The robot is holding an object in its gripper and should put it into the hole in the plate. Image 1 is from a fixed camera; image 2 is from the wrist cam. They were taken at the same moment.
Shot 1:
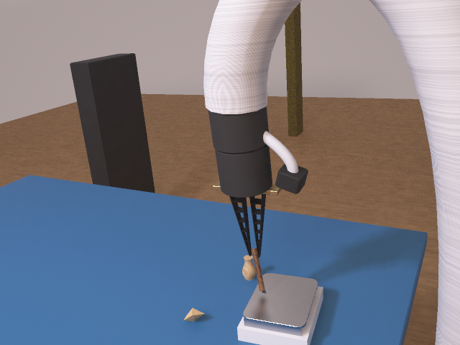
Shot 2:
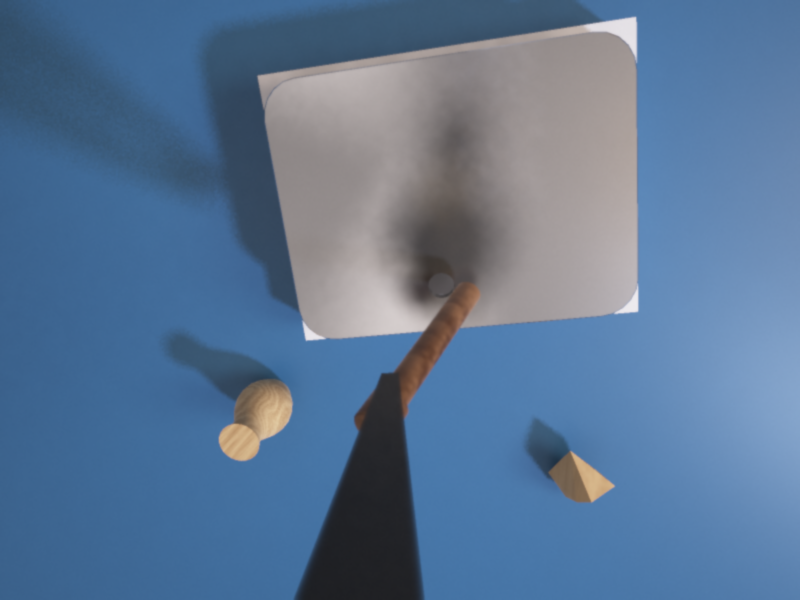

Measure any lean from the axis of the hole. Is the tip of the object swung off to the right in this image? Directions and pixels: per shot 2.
Yes.
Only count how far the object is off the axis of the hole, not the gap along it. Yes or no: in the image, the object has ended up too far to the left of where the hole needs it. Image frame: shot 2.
No
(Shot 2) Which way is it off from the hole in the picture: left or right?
Right
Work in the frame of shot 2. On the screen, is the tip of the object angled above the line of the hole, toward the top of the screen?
Yes
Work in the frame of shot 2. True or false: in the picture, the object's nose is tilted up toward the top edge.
True
